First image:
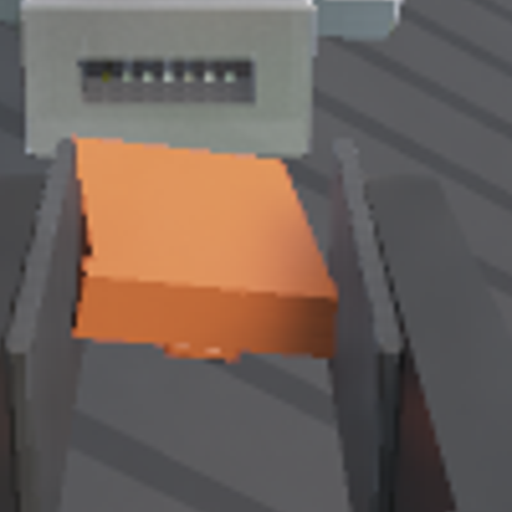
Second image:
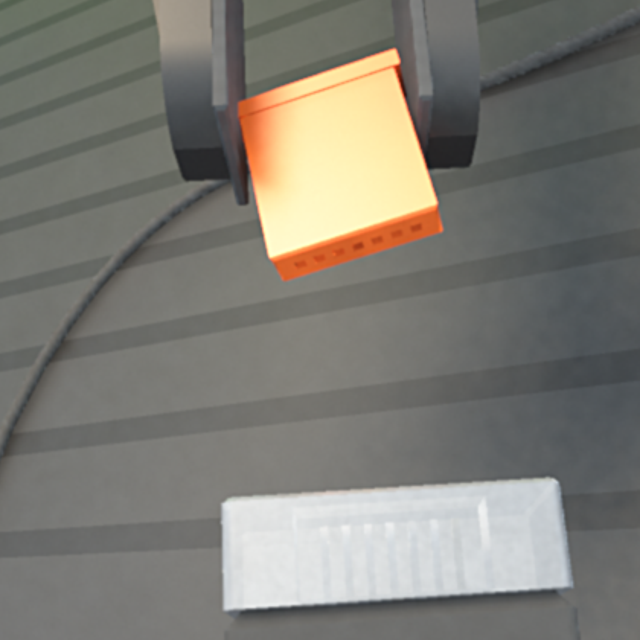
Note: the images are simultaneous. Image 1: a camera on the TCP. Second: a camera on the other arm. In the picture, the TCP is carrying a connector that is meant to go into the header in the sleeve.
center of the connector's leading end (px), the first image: x=173, y=171
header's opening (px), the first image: x=167, y=83
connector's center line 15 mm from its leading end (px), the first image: x=201, y=274
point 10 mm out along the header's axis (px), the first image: x=164, y=120
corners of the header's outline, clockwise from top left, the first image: x=77, y=60, x=255, y=60, x=254, y=105, x=79, y=105
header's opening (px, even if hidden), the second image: x=388, y=507
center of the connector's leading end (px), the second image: x=358, y=246
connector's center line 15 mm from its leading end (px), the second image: x=327, y=132
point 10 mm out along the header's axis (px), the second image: x=380, y=404
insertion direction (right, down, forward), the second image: [0.07, 0.95, -0.30]
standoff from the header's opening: 26.1 mm
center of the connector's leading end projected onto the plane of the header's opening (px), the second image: x=376, y=503
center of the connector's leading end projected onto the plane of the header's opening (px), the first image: x=178, y=65
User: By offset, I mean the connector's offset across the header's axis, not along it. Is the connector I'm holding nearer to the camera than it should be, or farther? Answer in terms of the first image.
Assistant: It's nearer than it should be.
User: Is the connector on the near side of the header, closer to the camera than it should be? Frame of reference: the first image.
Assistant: Yes
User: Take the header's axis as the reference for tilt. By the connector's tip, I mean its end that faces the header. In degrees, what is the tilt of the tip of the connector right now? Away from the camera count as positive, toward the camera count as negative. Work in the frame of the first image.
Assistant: -6°
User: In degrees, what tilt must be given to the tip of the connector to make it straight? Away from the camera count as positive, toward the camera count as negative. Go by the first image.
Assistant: +6°
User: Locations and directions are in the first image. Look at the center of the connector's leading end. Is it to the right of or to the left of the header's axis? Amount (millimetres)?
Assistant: right, 1.0 mm
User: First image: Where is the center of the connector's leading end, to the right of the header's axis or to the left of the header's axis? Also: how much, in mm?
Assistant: right, 1.0 mm
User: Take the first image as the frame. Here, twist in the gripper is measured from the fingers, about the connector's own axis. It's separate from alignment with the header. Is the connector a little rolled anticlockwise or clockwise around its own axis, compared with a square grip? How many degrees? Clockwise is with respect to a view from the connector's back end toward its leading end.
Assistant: clockwise, 12 degrees
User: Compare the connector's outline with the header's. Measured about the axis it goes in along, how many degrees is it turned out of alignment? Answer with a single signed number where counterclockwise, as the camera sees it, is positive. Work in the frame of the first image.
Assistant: -12 degrees
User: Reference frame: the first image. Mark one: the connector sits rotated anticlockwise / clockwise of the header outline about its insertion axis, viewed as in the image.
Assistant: clockwise
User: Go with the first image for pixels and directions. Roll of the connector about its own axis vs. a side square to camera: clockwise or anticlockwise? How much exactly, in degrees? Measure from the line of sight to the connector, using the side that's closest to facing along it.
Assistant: clockwise, 25 degrees
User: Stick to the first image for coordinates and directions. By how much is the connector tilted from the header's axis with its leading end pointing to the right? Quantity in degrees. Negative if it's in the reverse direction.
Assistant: -9
